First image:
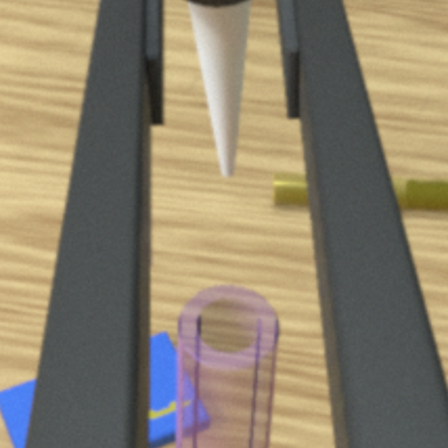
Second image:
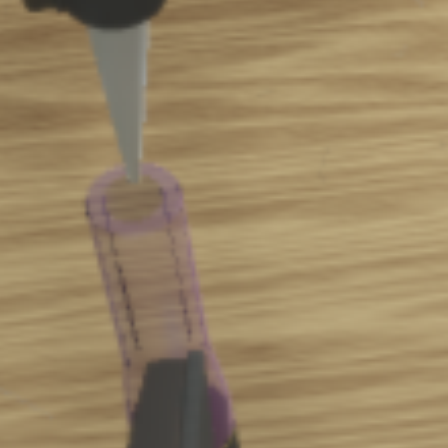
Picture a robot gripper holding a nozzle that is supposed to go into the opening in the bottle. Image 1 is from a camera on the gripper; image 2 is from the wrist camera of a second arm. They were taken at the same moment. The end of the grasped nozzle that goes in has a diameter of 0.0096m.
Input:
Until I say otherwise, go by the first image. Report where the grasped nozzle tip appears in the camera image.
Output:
(228, 172)
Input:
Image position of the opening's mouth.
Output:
(228, 325)
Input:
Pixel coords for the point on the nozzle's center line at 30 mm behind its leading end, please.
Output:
(220, 25)
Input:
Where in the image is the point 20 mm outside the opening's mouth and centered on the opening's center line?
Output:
(233, 241)
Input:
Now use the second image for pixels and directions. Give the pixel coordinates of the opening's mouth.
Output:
(132, 197)
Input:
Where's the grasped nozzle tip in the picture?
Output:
(133, 178)
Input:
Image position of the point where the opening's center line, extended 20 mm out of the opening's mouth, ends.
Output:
(114, 115)
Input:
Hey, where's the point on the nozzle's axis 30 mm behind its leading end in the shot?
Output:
(119, 40)
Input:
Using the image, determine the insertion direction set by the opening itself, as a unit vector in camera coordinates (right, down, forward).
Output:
[0.05, 0.57, 0.82]
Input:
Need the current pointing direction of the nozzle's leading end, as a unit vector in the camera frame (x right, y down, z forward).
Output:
[-0.02, 0.57, 0.82]
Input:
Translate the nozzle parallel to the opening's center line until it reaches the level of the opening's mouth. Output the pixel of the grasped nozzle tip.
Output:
(151, 259)
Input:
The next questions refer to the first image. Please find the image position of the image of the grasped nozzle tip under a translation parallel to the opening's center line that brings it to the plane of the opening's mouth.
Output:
(224, 255)
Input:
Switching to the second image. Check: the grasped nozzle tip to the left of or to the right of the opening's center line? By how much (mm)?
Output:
right, 1 mm
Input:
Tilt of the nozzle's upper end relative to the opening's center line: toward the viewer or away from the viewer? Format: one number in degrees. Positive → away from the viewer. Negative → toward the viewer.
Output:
-1
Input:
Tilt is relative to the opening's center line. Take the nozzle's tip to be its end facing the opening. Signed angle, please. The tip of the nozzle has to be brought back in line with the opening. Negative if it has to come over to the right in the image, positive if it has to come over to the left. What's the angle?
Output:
-4°
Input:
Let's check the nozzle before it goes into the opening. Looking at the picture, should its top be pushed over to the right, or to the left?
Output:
Left
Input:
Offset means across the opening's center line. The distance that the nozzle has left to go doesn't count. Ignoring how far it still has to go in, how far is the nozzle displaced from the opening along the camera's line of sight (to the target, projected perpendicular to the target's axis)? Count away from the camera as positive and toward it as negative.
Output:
-13 mm
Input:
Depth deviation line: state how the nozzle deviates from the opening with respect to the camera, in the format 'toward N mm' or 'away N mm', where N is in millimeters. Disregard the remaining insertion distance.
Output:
toward 13 mm
